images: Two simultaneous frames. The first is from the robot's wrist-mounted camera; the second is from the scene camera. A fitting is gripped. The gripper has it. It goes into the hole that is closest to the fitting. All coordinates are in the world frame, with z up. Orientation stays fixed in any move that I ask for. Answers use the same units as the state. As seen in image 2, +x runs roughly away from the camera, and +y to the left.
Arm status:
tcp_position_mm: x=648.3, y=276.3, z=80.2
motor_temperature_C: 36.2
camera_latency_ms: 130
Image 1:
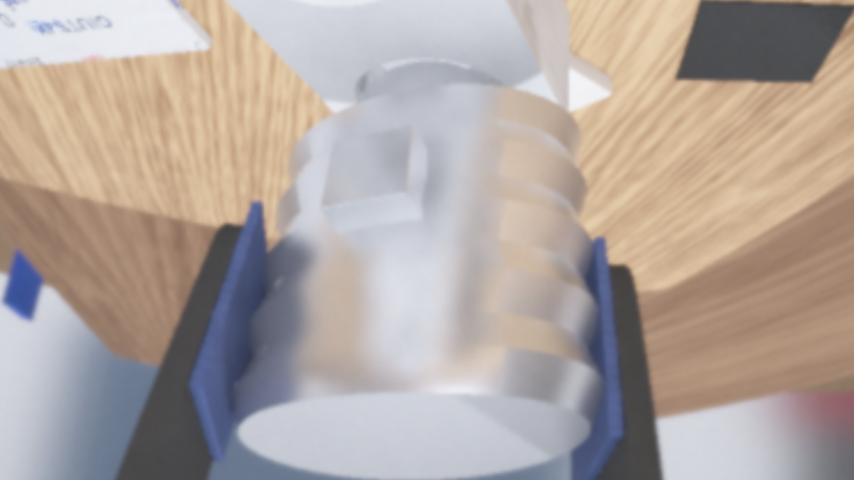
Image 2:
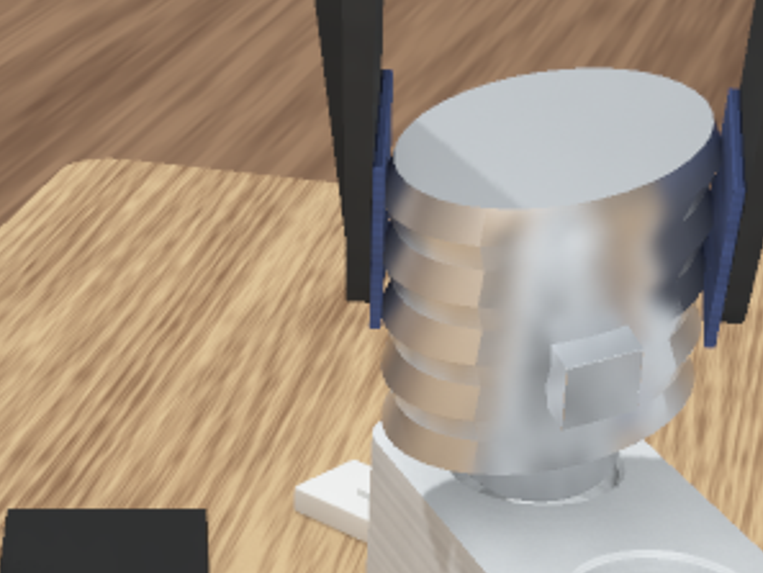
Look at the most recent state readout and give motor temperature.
36.2 C

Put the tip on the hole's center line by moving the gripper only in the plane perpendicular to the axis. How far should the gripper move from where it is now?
x=4.1, y=0.0, z=0.0

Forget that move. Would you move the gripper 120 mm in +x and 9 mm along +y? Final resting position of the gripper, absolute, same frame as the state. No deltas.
x=768.3, y=285.3, z=80.2
